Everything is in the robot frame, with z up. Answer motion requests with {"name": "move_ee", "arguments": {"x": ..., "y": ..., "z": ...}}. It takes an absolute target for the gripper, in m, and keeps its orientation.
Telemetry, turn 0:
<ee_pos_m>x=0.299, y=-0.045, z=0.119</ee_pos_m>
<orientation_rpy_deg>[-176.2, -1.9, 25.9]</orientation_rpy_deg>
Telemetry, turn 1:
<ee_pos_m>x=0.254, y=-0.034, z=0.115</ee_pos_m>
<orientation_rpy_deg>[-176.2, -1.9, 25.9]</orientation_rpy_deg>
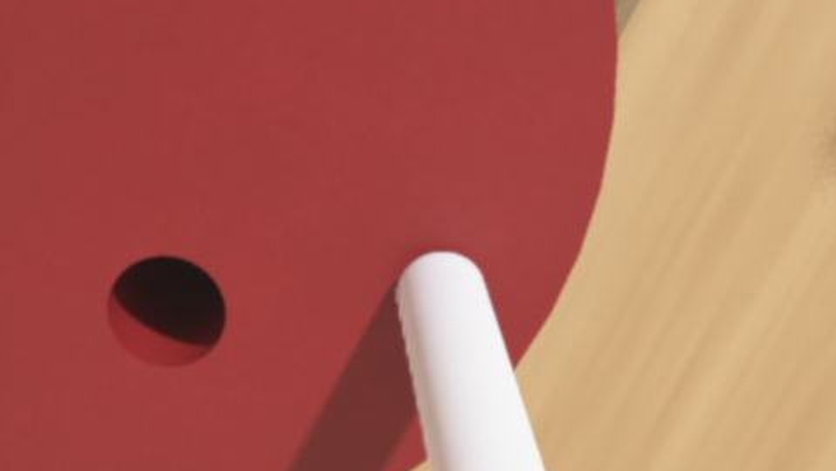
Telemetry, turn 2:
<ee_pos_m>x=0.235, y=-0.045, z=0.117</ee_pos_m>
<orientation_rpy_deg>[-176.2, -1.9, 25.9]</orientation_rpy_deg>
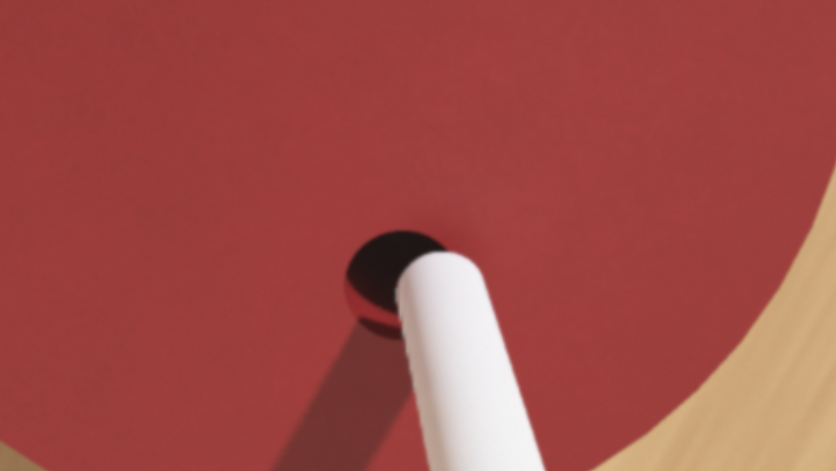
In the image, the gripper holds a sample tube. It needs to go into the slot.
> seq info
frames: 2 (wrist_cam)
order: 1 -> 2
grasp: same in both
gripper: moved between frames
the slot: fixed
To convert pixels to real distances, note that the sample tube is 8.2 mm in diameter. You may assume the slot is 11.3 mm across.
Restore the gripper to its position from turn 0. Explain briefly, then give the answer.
Now at x=0.235, y=-0.045, z=0.117
Move by x=0.064, y=0.000, z=0.002
x: 0.235 + 0.064 = 0.299
y: -0.045 + 0.000 = -0.045
z: 0.117 + 0.002 = 0.119
Answer: {"name": "move_ee", "arguments": {"x": 0.299, "y": -0.045, "z": 0.119}}

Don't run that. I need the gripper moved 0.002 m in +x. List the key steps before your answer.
Now at x=0.235, y=-0.045, z=0.117
Move by x=0.002, y=0.000, z=0.000
x: 0.235 + 0.002 = 0.237
y: -0.045 + 0.000 = -0.045
z: 0.117 + 0.000 = 0.117
Answer: {"name": "move_ee", "arguments": {"x": 0.237, "y": -0.045, "z": 0.117}}
